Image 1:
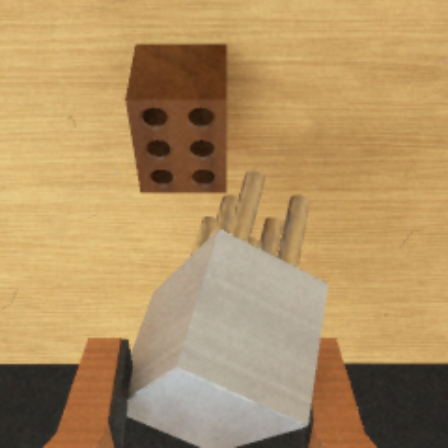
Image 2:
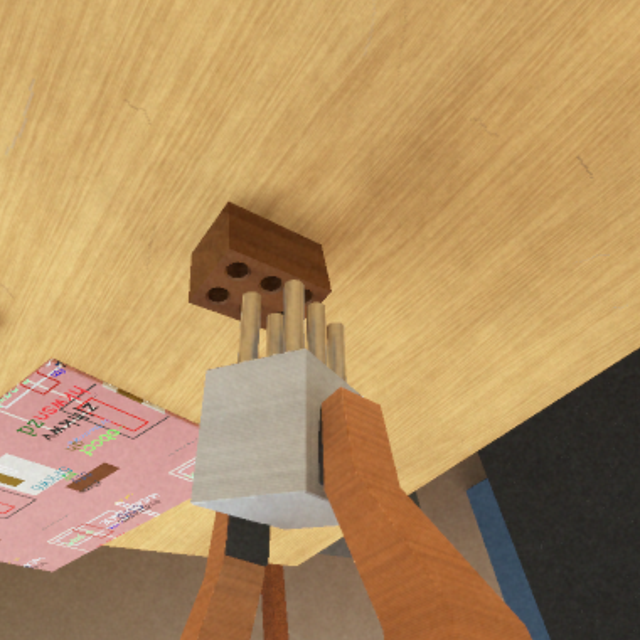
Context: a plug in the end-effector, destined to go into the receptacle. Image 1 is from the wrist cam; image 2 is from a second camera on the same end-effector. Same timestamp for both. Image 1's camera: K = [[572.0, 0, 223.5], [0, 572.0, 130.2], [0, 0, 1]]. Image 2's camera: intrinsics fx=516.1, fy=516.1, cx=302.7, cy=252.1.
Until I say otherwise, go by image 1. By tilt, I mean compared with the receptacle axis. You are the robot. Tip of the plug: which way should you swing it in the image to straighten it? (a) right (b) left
b
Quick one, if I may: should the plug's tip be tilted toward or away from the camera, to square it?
Away
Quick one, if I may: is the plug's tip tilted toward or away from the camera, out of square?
Toward
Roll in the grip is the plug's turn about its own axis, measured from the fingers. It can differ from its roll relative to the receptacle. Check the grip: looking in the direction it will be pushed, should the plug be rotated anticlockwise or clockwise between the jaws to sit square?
It should be rotated anticlockwise between the jaws.
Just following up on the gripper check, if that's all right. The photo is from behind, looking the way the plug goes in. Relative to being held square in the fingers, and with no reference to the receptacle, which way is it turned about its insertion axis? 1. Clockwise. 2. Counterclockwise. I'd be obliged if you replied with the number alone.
1
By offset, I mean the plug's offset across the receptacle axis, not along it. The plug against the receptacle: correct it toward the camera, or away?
away
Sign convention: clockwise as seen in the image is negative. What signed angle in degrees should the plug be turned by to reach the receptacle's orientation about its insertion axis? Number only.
27
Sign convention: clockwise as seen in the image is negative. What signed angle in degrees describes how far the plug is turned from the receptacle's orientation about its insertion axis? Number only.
-27
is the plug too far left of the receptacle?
no
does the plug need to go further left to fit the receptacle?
yes
